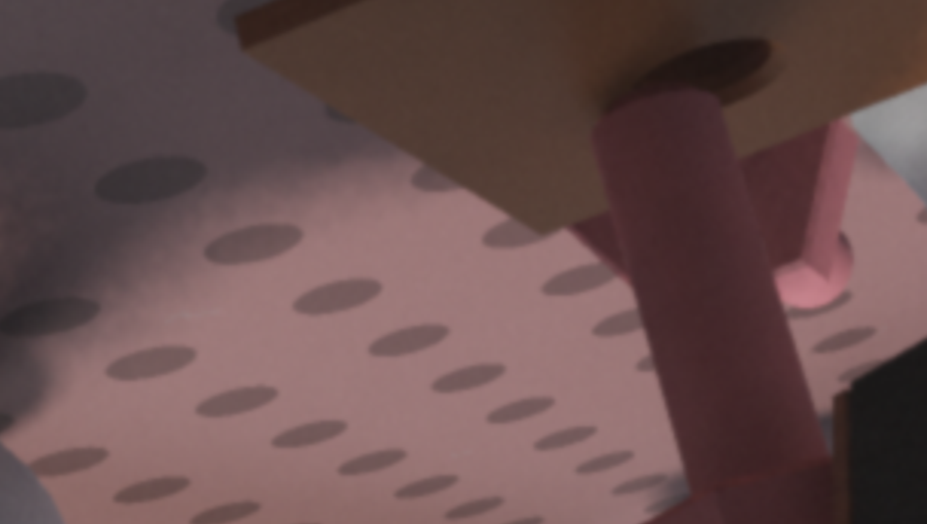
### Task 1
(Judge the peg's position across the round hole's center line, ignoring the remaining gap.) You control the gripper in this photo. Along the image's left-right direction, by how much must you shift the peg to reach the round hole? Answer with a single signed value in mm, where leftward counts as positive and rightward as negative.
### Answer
-3.9 mm
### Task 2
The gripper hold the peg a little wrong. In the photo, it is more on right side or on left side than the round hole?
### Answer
Left side
